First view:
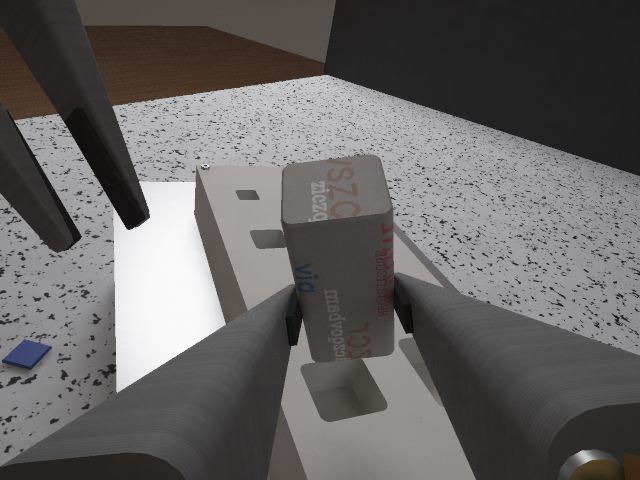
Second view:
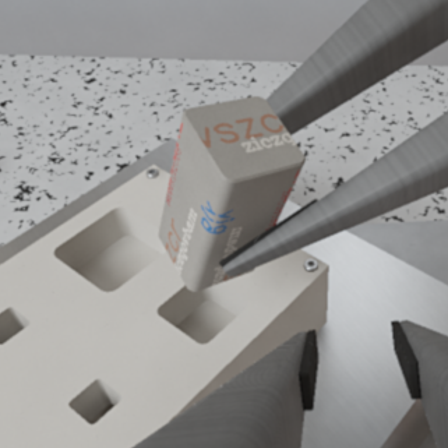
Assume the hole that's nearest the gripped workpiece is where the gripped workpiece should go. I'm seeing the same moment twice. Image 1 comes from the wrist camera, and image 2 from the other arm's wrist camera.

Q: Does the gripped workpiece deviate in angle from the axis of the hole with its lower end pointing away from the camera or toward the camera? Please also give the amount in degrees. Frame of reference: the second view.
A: away, 13 degrees
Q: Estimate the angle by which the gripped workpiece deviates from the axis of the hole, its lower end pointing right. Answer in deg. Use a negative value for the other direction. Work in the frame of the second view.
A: -16
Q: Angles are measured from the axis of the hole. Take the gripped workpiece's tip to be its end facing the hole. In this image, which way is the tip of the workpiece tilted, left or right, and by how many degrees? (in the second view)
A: Left, 16 degrees
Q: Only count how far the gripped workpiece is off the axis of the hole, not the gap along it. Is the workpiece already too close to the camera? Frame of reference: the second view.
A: Yes
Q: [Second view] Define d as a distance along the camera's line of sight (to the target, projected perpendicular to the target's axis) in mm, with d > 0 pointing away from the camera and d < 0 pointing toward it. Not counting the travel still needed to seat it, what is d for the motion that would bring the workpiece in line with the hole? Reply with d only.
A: 3.6
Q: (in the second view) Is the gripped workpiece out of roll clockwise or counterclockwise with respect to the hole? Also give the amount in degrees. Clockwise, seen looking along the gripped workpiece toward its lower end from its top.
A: clockwise, 18 degrees
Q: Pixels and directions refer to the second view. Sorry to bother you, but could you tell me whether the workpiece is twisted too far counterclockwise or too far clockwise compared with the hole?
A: Clockwise
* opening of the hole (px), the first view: (343, 386)
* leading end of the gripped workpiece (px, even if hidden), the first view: (349, 326)
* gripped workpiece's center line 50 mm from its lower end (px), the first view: (336, 212)
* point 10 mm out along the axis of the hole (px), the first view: (348, 368)
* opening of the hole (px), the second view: (203, 306)
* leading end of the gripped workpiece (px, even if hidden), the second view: (207, 251)
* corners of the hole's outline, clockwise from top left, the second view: (153, 311), (203, 270), (253, 301), (203, 347)
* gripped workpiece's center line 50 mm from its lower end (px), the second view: (238, 156)
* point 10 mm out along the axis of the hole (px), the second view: (200, 290)
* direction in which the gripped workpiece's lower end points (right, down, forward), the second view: [-0.33, 0.51, 0.79]
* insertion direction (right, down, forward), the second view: [-0.02, 0.66, 0.75]
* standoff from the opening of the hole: 34.1 mm
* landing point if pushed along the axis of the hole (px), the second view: (218, 310)
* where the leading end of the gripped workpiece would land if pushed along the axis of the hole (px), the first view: (330, 393)
